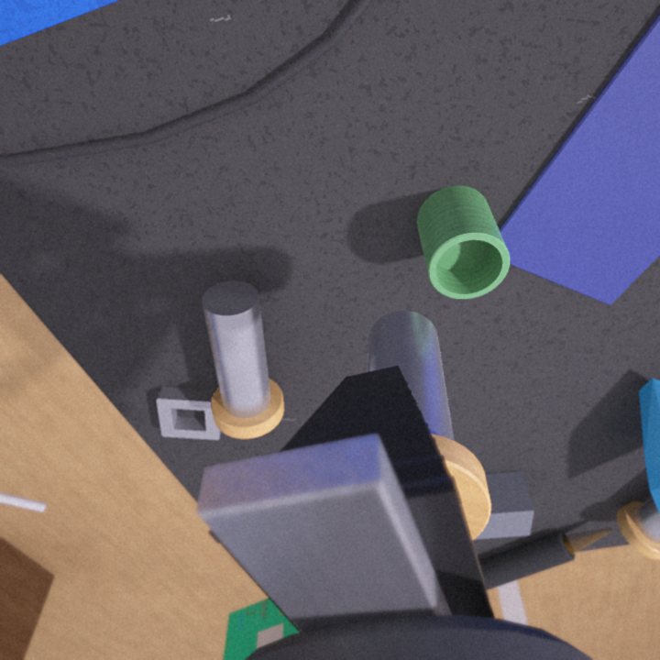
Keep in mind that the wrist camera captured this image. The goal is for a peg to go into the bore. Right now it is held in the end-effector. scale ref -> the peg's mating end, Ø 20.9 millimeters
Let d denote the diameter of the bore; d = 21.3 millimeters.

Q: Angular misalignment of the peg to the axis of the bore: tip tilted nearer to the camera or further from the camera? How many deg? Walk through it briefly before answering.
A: If it were straight, the peg would be seen about 43° from end-on
It's seen about 34° from end-on
Its back end leans 43 - 34 = 9° nearer to the camera, so its tip points further from the camera
=> Further, 9°

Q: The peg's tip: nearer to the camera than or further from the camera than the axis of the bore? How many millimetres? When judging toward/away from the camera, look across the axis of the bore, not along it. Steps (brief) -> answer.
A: Tip at x=402, y=340, bore at x=468, y=268
Gap along the axis ≈ 23.1 mm
Pushed straight in, it lands at x=396, y=293
Its miss has a component of 8.0 px further from the camera
Scale that way ≈ 2.42 px/mm
Offset = 8.0 / 2.42 = 3.3 mm
=> Further, 3.3 mm

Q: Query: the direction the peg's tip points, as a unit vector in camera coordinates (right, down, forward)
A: [0.08, -0.54, 0.84]

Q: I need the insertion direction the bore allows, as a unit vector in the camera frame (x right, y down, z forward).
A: [0.00, -0.66, 0.75]
